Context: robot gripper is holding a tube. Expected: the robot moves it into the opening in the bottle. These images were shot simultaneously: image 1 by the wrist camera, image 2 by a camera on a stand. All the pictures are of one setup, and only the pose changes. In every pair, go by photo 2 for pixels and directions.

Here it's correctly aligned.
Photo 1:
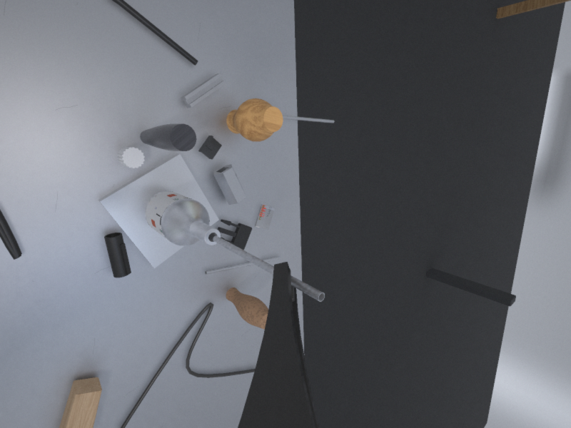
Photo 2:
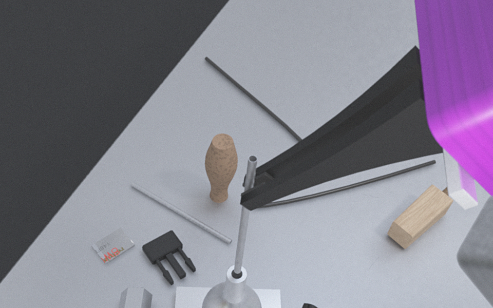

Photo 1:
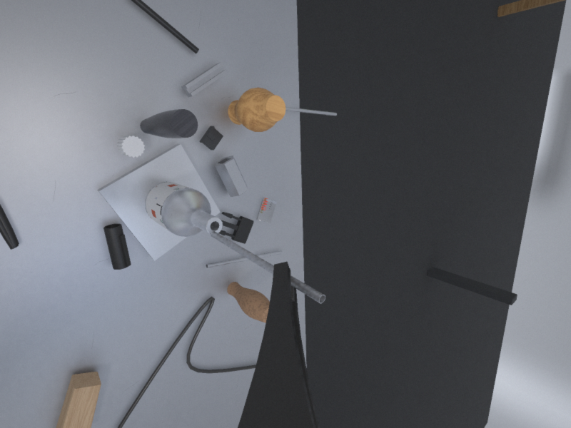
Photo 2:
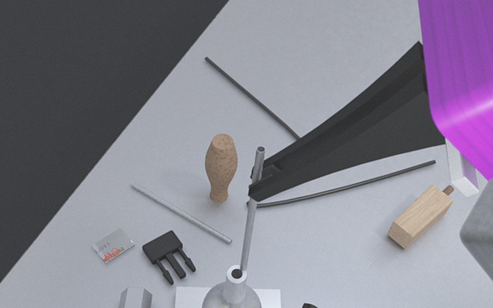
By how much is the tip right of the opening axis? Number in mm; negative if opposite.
3.7
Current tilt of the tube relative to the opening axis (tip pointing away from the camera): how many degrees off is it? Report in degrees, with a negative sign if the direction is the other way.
-3
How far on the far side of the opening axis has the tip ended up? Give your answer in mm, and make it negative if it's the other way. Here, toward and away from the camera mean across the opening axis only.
5.3
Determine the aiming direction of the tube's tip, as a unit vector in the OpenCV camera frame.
[-0.08, 0.68, 0.73]

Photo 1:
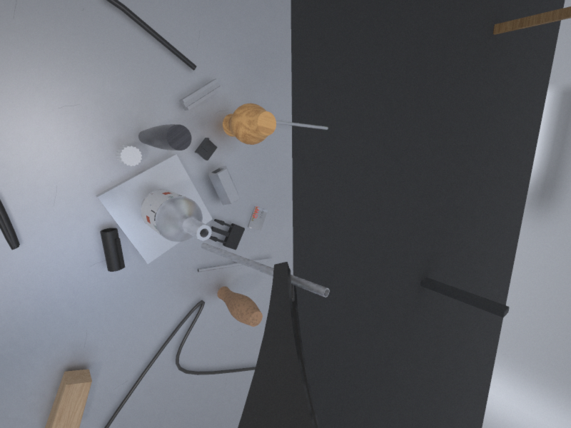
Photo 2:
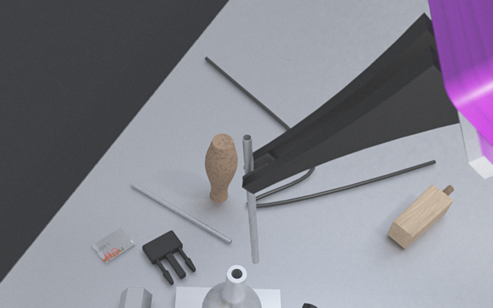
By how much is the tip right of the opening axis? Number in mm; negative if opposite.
11.0
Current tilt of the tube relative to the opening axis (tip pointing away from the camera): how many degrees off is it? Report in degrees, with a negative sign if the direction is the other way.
0
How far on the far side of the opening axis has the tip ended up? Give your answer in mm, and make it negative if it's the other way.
-0.1
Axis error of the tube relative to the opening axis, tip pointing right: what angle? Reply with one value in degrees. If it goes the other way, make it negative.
7
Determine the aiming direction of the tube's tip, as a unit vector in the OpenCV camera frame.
[0.05, 0.65, 0.76]
